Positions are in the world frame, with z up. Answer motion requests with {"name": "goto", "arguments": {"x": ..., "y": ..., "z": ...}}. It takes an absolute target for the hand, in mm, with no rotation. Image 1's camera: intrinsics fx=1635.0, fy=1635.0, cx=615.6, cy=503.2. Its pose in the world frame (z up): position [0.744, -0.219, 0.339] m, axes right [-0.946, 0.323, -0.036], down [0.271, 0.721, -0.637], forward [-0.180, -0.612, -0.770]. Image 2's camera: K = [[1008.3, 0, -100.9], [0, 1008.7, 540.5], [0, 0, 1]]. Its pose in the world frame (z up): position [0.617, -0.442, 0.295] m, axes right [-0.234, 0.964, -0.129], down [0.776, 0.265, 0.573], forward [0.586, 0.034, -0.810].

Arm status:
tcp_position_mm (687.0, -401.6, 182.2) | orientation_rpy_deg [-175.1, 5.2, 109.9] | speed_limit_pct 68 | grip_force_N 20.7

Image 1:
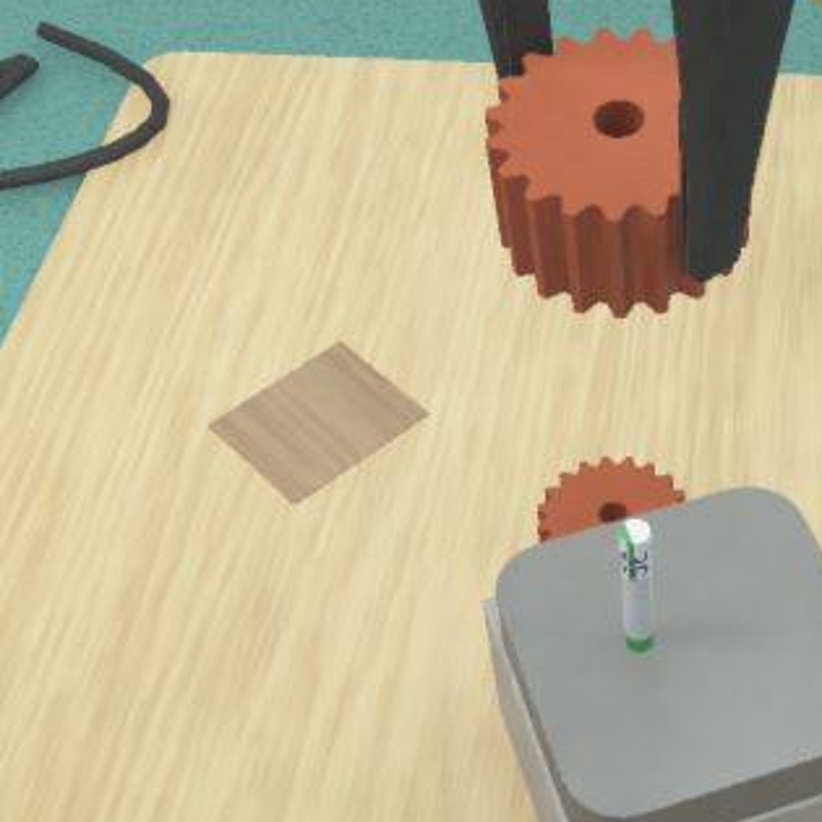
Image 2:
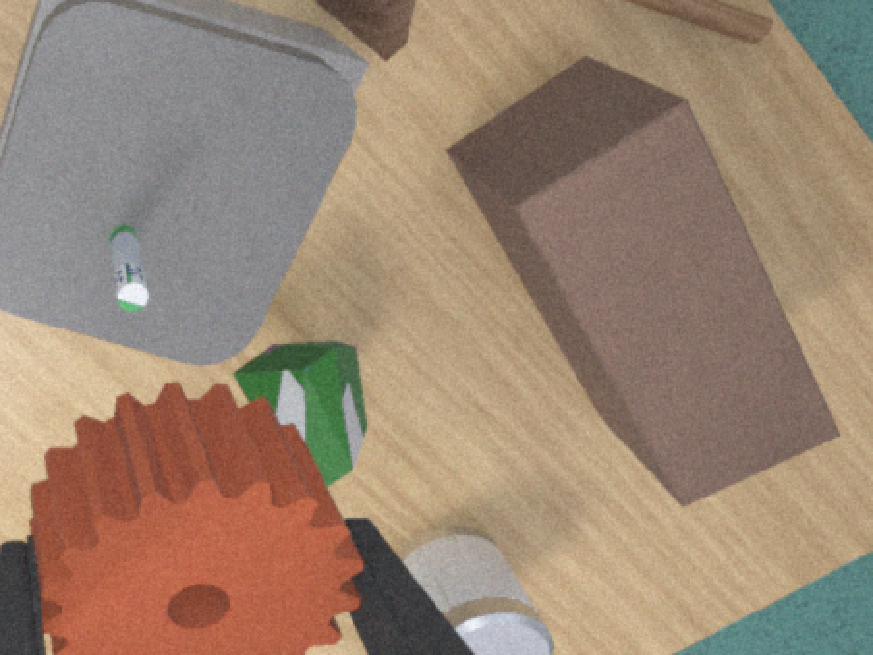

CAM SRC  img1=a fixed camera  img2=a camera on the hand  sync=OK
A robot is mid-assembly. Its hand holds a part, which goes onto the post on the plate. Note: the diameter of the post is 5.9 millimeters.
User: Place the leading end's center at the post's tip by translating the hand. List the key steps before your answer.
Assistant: Now at (687.0, -401.6, 182.2)
Move by (0.5, -0.2, -76.4)
x: 687.0 + 0.5 = 687.5
y: -401.6 - 0.2 = -401.8
z: 182.2 - 76.4 = 105.8
Answer: {"name": "goto", "arguments": {"x": 687.5, "y": -401.8, "z": 105.8}}
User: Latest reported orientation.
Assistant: [-175.1, 5.2, 109.9]
